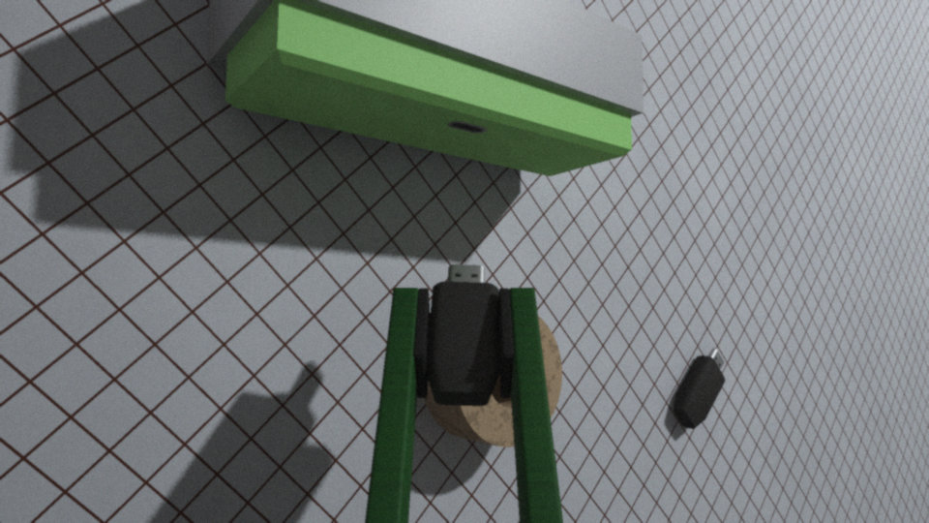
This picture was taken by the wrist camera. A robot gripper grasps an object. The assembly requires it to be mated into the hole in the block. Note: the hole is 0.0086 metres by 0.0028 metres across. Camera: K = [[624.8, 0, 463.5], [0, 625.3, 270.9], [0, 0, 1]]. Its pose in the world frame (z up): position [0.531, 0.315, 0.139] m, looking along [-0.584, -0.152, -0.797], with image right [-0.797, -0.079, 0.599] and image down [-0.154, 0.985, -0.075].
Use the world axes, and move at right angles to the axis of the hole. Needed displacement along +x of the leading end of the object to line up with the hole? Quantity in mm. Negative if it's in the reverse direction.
0.0
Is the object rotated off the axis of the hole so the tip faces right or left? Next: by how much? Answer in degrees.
right, 1 degree
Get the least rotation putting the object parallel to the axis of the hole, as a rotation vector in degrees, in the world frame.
[-26, -2, 21]
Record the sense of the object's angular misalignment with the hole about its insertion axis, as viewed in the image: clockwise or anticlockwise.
anticlockwise
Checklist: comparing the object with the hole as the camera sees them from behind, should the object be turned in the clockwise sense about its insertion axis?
Yes
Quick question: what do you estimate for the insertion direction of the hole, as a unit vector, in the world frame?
[0.09, -1.00, 0.00]
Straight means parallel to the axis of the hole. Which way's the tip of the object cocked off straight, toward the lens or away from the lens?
Away
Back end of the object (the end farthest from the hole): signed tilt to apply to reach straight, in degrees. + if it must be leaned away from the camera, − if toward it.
34°
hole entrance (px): (467, 127)
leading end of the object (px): (466, 267)
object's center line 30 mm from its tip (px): (462, 384)
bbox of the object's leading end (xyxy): [448, 263, 484, 271]
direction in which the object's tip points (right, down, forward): [0.03, -0.77, 0.64]
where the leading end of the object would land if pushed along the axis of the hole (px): (467, 127)
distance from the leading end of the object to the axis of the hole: 0.1 mm
